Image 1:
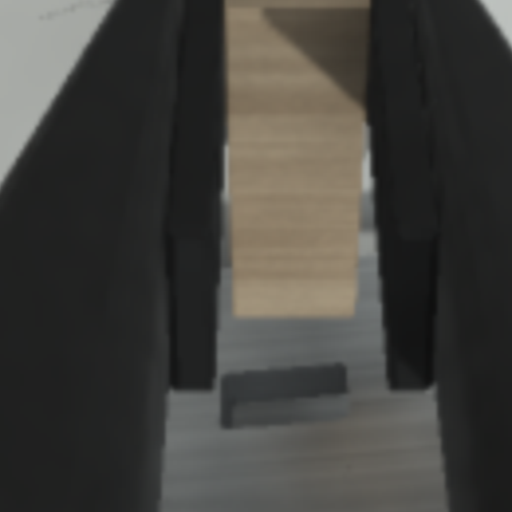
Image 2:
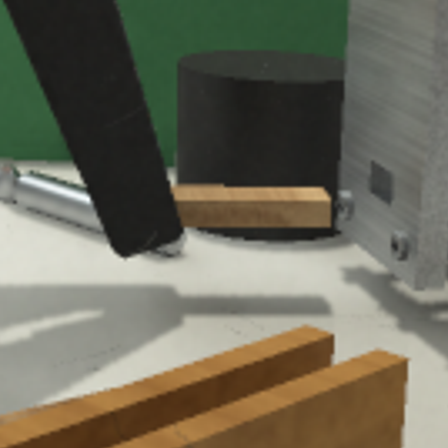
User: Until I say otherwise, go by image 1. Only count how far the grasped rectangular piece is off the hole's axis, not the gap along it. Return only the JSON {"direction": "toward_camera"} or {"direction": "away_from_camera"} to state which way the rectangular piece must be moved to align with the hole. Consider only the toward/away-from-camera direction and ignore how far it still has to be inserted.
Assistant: {"direction": "toward_camera"}
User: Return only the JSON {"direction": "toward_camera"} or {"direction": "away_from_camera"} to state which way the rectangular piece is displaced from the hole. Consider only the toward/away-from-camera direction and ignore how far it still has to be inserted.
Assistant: {"direction": "away_from_camera"}
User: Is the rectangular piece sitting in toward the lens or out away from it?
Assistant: out
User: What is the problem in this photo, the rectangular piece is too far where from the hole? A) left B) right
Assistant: B
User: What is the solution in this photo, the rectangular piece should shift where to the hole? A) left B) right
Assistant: A
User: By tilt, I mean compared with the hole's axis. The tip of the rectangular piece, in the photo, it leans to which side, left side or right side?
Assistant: left
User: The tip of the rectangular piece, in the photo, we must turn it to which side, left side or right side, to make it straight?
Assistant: right
